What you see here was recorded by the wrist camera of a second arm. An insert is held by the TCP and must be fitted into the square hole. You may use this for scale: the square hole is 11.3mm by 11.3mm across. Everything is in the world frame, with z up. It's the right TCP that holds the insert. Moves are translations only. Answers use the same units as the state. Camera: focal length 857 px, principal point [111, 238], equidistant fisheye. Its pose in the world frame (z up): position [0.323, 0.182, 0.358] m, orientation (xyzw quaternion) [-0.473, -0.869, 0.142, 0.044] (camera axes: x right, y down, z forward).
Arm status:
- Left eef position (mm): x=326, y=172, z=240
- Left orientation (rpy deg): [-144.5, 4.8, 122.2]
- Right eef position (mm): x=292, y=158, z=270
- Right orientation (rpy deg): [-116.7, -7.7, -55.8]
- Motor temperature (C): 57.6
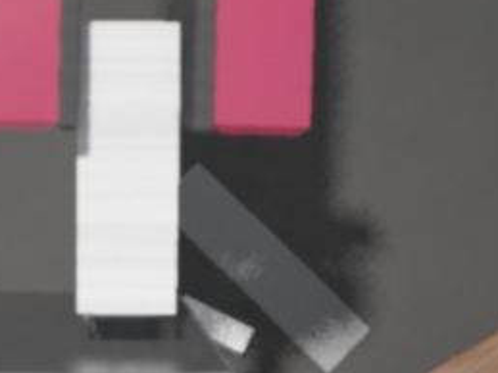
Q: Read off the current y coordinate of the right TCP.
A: 158
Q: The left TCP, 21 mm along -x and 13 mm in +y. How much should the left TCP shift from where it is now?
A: x=-21, y=13, z=0
